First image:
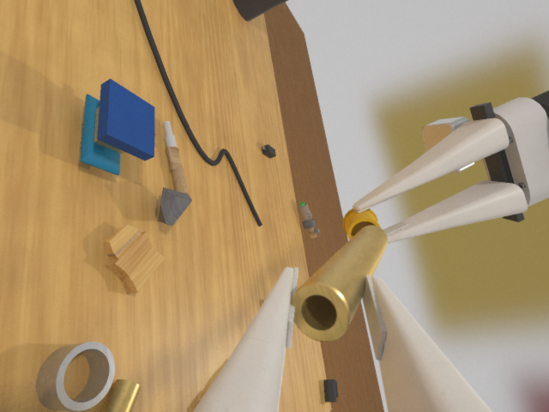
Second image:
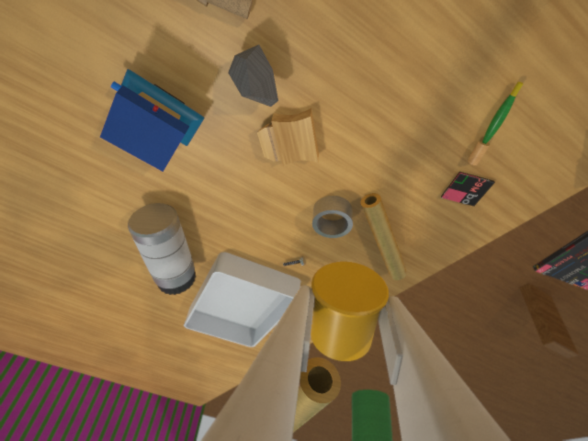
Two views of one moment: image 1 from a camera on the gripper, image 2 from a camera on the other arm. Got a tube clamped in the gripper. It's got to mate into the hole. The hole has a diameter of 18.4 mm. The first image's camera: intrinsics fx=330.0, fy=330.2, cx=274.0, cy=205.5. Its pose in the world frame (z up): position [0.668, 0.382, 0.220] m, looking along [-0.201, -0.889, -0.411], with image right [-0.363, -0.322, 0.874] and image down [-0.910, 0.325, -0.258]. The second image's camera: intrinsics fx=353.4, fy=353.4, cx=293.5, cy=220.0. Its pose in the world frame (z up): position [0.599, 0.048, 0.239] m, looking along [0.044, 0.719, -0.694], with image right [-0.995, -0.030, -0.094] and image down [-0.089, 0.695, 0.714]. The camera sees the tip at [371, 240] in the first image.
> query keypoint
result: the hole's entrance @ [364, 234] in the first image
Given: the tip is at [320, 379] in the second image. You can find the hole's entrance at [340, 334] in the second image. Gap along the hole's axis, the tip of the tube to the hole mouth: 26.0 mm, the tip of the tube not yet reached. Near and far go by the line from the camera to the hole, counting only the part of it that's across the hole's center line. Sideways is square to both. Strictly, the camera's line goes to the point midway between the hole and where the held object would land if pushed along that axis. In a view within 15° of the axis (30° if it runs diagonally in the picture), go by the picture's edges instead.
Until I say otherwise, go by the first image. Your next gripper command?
Swing the tube's back end 12° right and 16° away from the camera, pivoting on its tip. Move the tube 2.5 mm left and 5.1 mm away from the camera. Then guide it straight in.
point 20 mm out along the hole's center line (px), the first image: [369, 245]
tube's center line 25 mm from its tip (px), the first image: [365, 249]
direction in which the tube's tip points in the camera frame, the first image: [0.41, -0.10, 0.91]
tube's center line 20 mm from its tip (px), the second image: [305, 394]
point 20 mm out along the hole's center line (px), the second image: [334, 367]
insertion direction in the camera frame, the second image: [0.05, -0.84, -0.54]
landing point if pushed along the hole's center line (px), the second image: [326, 337]
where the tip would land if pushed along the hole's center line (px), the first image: [365, 226]

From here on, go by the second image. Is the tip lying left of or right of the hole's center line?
left

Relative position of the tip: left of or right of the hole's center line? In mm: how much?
left, 5.0 mm
